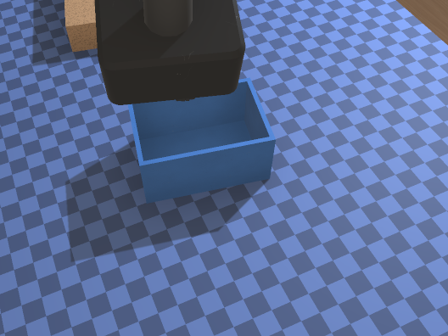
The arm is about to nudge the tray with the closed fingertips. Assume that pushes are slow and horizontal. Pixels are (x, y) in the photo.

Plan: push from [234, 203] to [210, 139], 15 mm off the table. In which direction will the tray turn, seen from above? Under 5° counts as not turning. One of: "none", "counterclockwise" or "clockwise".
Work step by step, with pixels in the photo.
In the photo, it goes mostly up.
The center of mass is at [199, 143]. Projected to the push's height, it's at [199, 148].
The push's line passes right of the center of mass.
Pushing up, right of the center of mass, turns it counterclockwise.
Answer: counterclockwise
